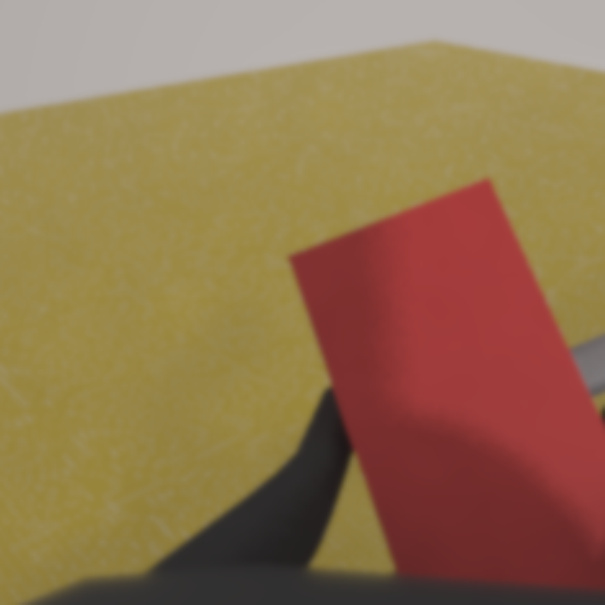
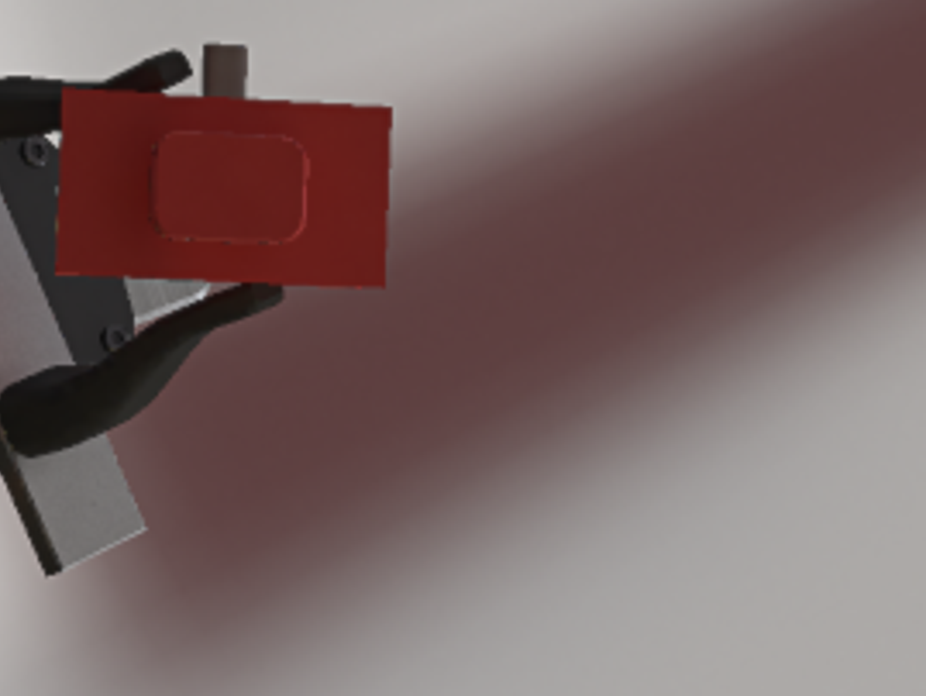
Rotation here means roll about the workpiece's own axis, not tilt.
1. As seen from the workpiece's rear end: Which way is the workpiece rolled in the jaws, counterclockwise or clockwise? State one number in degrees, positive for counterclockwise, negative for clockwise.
25
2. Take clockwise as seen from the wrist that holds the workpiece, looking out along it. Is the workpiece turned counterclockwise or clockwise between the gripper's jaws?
Counterclockwise
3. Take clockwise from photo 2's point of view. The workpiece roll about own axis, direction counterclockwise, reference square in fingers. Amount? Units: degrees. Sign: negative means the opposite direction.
-25
